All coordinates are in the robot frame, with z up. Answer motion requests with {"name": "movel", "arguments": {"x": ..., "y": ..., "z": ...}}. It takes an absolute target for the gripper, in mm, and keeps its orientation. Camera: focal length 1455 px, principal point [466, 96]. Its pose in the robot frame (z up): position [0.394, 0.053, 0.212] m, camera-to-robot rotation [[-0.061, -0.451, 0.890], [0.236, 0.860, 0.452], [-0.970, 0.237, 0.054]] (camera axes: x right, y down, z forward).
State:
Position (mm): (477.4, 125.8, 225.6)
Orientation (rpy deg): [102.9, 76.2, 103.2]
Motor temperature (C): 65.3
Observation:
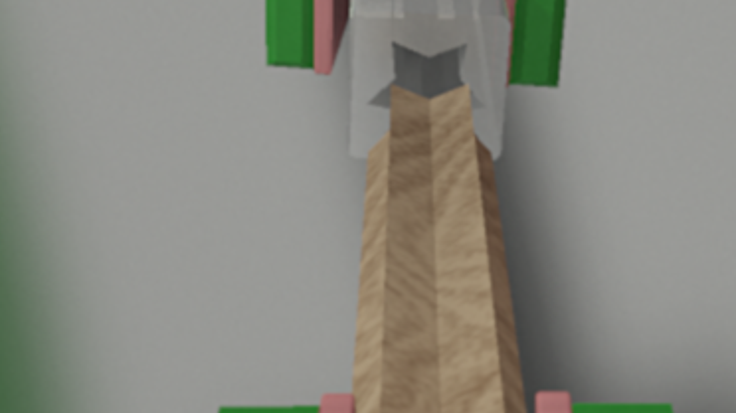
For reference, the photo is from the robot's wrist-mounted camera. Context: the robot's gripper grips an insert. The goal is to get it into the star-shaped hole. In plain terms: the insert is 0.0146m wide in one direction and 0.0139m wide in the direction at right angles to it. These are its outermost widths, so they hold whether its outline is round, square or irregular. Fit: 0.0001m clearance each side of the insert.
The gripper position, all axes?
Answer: (477.4, 125.8, 225.6)
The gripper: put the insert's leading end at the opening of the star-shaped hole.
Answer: {"name": "movel", "arguments": {"x": 488.6, "y": 125.8, "z": 225.5}}
